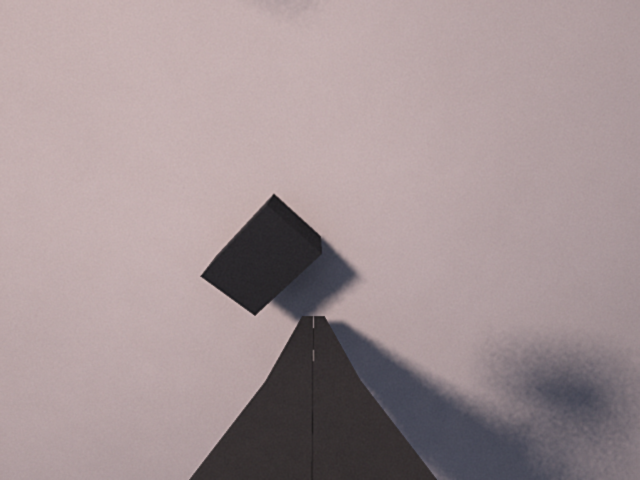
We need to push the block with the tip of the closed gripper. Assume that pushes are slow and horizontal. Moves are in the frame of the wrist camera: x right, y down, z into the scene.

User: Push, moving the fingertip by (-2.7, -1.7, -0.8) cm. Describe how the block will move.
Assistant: It slides, and turns clockwise by about 30° (seen from above).
